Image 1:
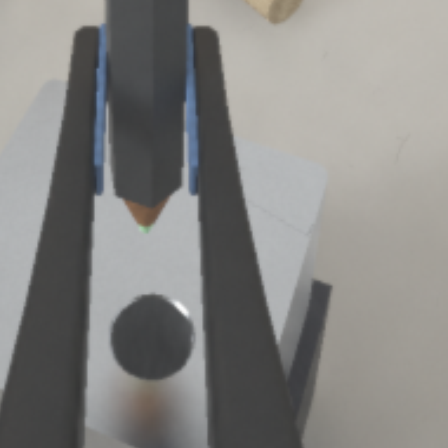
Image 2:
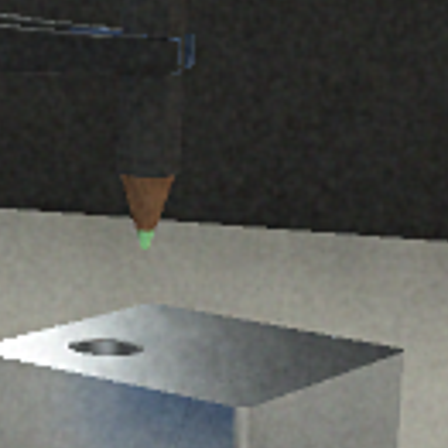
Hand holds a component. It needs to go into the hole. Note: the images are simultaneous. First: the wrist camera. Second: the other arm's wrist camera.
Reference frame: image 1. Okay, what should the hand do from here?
Shift the component 0.0007 m right and 0.0060 m towards the camera. Then guide it straight in.
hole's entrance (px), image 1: x=151, y=335
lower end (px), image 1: x=145, y=230
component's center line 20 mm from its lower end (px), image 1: x=145, y=142
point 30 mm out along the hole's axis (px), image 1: x=150, y=217
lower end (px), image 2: x=144, y=248
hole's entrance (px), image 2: x=105, y=347
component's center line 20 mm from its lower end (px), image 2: x=149, y=133
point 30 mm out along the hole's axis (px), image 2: x=111, y=176
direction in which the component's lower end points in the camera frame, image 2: [-0.02, 0.99, 0.16]
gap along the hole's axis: 0.0177 m
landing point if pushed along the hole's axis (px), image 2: x=140, y=349
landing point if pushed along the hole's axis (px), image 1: x=146, y=297
